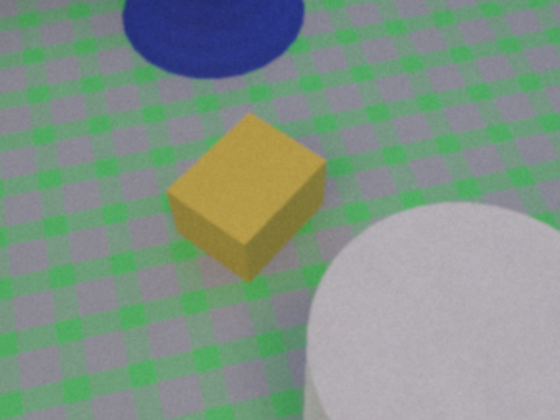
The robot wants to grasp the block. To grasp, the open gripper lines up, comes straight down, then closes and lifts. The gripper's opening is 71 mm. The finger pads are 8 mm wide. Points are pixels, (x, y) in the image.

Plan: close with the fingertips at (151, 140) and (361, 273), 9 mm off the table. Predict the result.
It's held firmly, and lifts cleanly.
